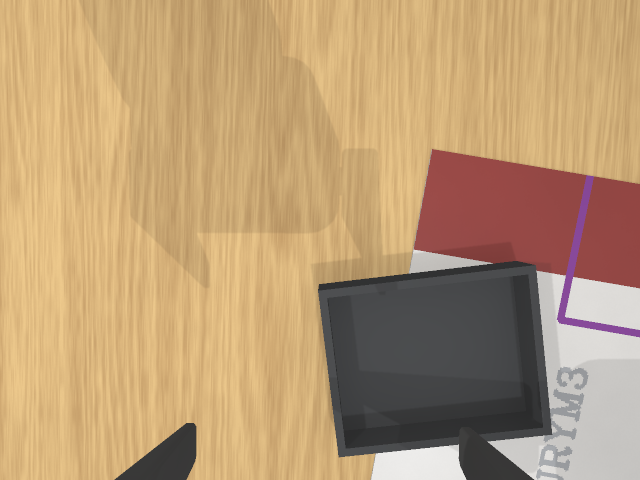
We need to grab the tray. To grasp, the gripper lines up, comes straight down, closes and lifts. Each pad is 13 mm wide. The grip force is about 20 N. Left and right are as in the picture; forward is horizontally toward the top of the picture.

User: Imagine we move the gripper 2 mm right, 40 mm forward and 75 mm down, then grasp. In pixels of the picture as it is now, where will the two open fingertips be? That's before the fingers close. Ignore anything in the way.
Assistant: (248, 282) and (415, 283)

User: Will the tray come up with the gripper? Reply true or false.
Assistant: false

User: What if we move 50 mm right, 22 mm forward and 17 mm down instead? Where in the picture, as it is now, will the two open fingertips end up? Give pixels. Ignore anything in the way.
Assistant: (345, 357) and (583, 359)
